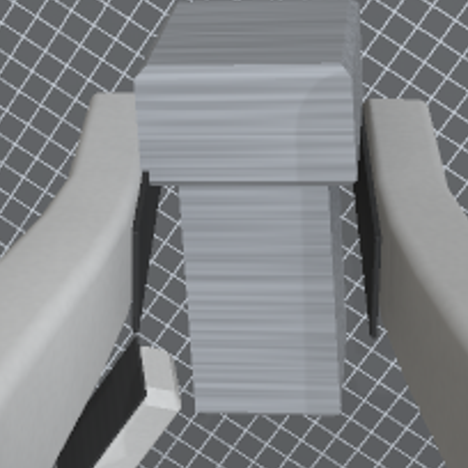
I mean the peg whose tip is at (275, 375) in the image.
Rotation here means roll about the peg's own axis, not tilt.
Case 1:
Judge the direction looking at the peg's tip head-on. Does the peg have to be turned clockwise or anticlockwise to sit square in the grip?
Clockwise
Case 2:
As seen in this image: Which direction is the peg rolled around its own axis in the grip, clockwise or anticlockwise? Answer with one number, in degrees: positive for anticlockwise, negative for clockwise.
-6
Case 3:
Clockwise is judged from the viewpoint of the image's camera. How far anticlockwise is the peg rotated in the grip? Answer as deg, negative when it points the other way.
-6
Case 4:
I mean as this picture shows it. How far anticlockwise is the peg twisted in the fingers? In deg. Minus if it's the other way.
-6
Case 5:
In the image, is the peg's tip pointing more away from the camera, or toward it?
Away
